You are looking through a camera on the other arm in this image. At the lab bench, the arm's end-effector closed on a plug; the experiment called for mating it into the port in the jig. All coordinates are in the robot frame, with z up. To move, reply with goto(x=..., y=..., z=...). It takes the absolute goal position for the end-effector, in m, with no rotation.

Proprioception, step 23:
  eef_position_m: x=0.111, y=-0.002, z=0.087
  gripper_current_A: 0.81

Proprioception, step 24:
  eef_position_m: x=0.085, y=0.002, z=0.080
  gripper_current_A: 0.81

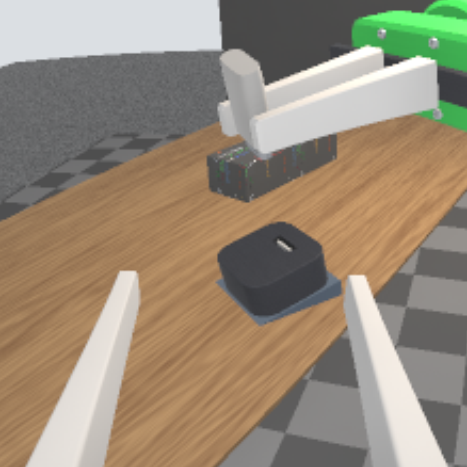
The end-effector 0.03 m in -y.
goto(x=0.085, y=-0.028, z=0.080)
